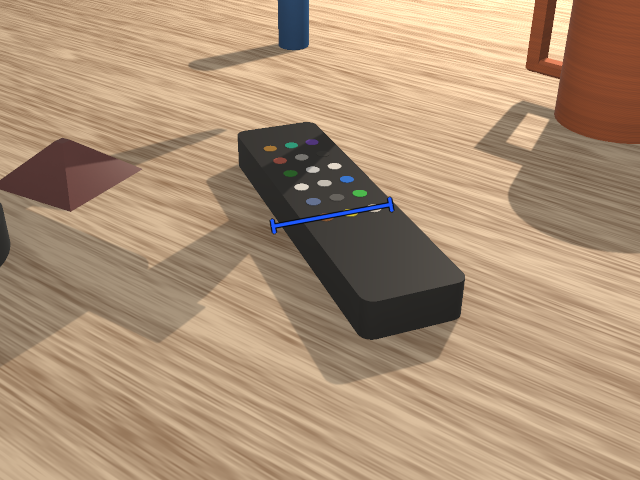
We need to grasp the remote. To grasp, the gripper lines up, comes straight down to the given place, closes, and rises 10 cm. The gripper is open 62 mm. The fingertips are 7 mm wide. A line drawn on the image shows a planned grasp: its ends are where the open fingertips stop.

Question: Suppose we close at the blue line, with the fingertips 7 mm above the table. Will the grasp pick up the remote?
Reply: Yes.
